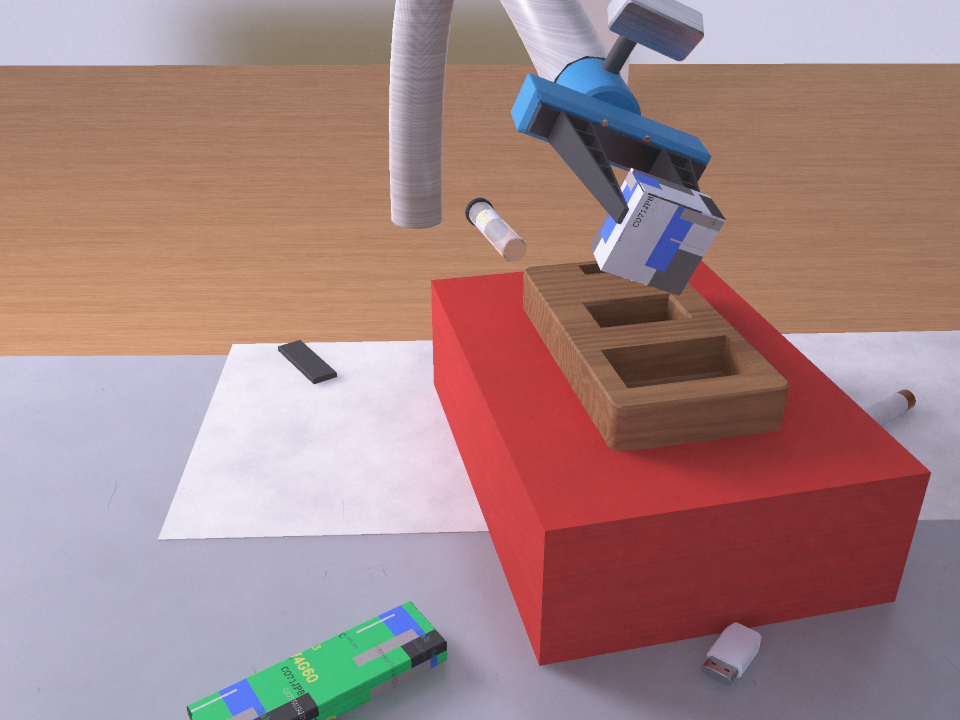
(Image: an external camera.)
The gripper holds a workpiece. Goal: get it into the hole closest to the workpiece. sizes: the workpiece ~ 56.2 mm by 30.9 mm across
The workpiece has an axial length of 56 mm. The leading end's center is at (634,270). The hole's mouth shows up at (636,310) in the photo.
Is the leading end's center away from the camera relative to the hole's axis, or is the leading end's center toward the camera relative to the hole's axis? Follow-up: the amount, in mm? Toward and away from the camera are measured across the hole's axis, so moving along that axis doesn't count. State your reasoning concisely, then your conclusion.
Leading end at (634,270), hole at (636,310)
Gap along the axis ≈ 29.3 mm
Pushed straight in, it lands at (630,312)
Its miss has a component of 3.0 px toward the camera
Scale that way ≈ 0.69 px/mm
Offset = 3.0 / 0.69 = 4.3 mm
So: toward, 4.3 mm
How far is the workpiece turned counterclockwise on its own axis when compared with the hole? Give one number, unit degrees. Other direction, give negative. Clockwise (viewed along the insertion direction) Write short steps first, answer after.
Across its leading end, its midline runs from (594,257) to (672,282)
Matched to the hole, that would run from (595,259) to (671,280)
So it's rolled about 5° clockwise
So: -5
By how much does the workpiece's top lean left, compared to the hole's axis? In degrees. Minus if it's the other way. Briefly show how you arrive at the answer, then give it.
Leading end at (634,270)
50 mm back along its center line: (673,202)
If it were straight, that would be at (640,194)
The difference has a component of 33.3 px right
At about 1.69 px/mm, that's 33.3 / 1.69 = 19.7 mm
Its top leans asin(19.7 / 50) = 23° that way, so its leading end points left
So: -23
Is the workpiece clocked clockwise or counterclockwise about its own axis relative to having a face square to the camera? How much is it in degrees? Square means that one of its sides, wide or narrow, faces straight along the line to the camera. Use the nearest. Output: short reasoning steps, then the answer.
Across its leading end, its midline runs from (594,257) to (672,282)
Square to the camera, that would run from (595,248) to (673,292)
So it's rolled about 28° counterclockwise
So: counterclockwise, 28°
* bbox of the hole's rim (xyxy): [585, 294, 689, 326]
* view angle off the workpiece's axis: 68°
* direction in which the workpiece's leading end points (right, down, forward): [-0.39, 0.77, 0.51]
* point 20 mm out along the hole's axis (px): (639,281)
